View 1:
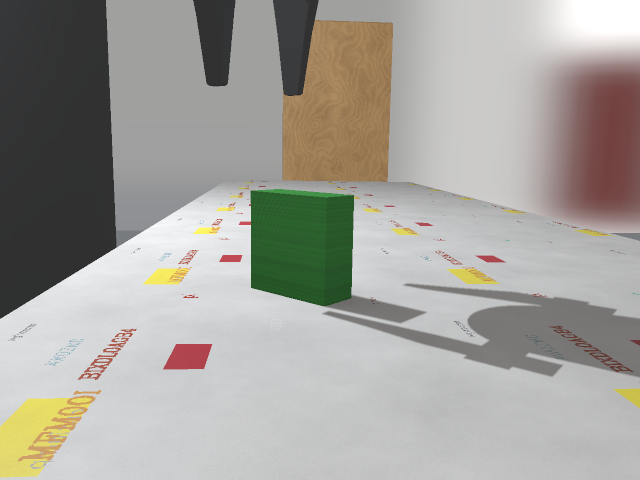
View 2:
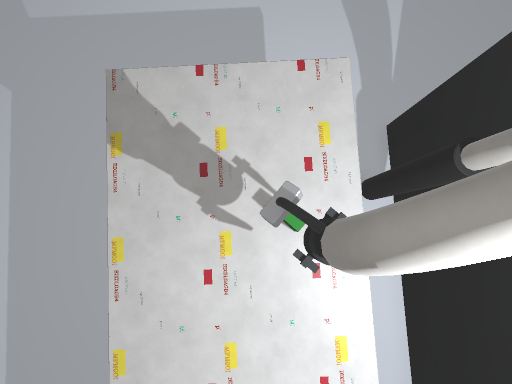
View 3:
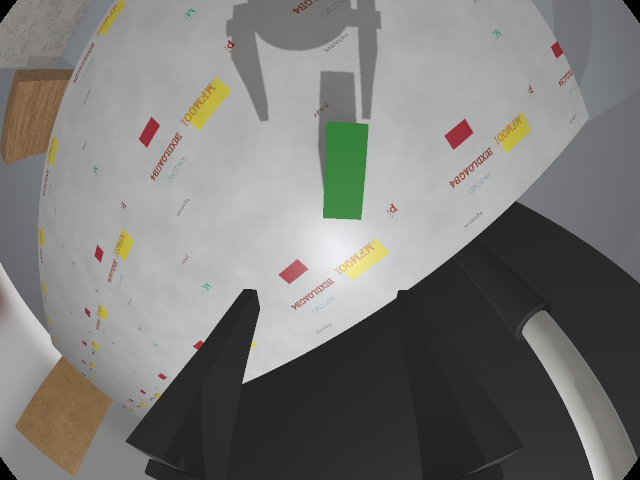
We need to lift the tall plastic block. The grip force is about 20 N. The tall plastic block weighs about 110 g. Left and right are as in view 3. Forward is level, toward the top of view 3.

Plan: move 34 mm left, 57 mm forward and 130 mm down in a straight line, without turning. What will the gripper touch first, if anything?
The tall plastic block
